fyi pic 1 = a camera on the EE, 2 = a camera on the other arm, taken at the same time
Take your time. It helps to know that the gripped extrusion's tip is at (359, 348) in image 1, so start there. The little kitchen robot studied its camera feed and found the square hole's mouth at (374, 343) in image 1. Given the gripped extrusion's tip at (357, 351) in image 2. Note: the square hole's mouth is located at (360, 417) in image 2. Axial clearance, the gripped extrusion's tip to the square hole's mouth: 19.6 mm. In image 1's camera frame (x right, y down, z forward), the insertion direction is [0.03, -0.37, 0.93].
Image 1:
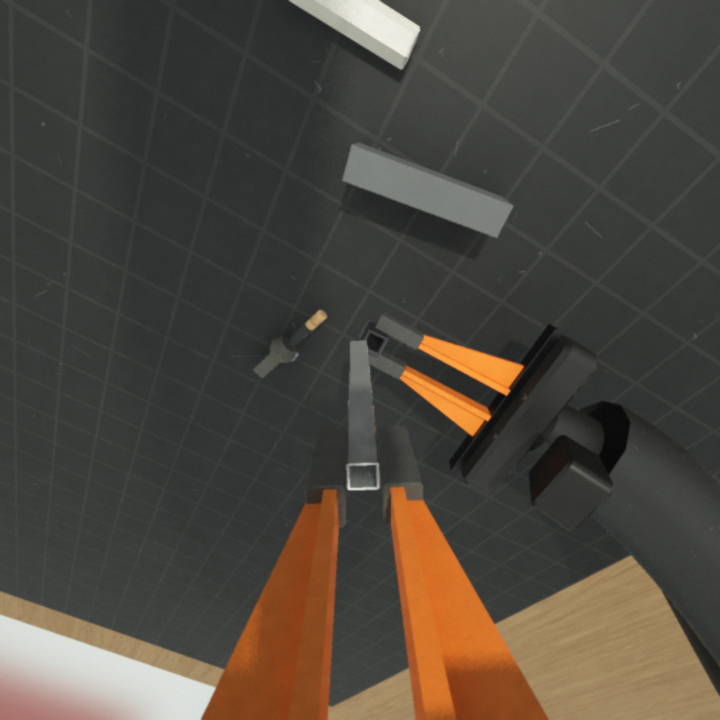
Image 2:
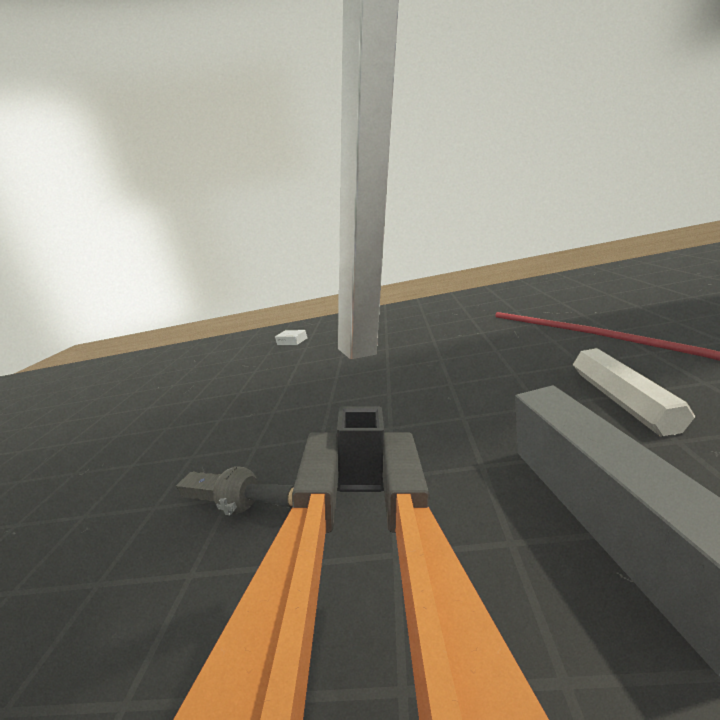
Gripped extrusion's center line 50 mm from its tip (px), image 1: (360, 380)
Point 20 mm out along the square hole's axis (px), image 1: (374, 354)
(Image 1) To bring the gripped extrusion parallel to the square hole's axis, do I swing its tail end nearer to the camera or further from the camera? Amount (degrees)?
Further, 1°
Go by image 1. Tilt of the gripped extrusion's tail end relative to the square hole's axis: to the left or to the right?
Right
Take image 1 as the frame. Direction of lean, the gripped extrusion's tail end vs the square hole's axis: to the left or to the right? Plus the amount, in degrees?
Right, 2°
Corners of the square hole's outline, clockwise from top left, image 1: (370, 333), (384, 340), (377, 353), (363, 346)
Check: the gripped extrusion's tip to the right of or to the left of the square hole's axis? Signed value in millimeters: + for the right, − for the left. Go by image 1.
-9.7
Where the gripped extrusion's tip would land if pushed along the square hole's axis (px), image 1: (359, 338)
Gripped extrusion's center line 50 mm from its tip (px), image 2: (363, 185)
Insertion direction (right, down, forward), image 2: [0.00, 0.92, 0.39]
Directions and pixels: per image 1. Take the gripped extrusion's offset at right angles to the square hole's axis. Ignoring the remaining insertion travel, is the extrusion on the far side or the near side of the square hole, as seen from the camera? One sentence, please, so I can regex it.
It is on the near side.
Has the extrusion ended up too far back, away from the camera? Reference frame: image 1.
No
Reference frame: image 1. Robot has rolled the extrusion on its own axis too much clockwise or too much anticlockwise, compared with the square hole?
anticlockwise
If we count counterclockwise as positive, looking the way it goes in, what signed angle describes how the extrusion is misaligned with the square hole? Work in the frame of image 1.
28°
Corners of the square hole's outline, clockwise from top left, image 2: (345, 409), (375, 409), (376, 426), (344, 426)
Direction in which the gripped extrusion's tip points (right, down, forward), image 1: [-0.01, -0.35, 0.94]
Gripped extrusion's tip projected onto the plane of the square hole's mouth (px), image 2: (357, 402)
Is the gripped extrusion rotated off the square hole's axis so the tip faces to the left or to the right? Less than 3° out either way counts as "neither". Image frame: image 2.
neither
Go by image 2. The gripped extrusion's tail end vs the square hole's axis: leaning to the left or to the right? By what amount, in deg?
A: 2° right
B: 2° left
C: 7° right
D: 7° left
A
